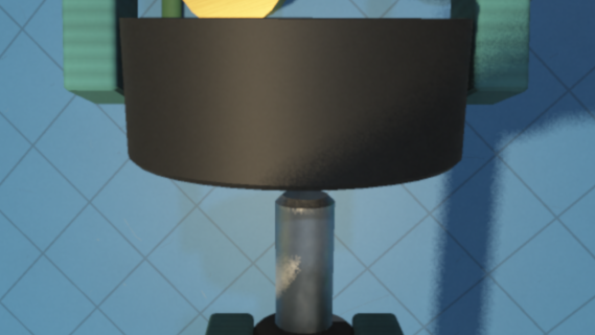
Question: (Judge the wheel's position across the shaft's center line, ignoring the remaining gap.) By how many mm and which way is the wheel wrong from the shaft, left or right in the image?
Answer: 1.7 mm left

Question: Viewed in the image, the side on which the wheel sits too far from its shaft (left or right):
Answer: Left

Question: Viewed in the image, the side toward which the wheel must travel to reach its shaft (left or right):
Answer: Right
